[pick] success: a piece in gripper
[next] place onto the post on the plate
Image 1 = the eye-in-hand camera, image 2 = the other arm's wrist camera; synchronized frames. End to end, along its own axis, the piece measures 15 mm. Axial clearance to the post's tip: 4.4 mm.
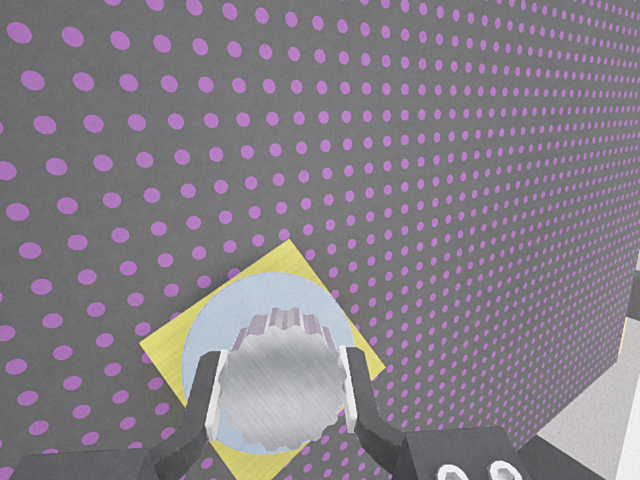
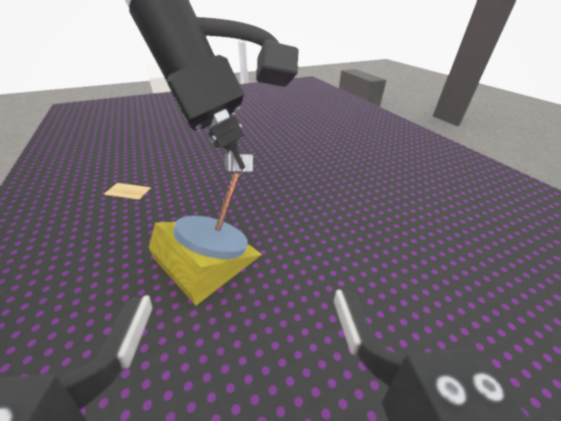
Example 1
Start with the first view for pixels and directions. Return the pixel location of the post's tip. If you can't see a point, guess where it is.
(268, 358)

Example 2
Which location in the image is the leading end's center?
(284, 359)

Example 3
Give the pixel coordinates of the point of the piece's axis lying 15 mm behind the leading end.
(283, 388)

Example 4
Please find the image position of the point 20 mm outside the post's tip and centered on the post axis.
(278, 366)

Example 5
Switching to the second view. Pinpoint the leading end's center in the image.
(238, 170)

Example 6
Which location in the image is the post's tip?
(237, 173)

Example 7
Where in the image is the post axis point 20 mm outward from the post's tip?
(243, 154)

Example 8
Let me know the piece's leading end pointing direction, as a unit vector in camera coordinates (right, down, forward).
[-0.05, 0.98, 0.21]

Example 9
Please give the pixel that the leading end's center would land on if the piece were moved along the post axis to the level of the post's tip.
(237, 174)

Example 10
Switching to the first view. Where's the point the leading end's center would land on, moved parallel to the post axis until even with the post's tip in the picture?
(282, 357)

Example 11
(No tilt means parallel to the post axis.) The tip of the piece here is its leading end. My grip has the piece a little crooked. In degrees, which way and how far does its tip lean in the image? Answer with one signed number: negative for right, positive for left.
-8°

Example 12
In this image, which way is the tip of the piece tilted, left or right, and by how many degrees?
Right, 8 degrees

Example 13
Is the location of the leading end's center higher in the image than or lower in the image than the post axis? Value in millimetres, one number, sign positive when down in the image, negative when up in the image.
-0.2

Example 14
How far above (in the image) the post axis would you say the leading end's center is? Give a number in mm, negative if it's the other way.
+0.2

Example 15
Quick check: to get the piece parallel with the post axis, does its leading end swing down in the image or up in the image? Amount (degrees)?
Down, 17°
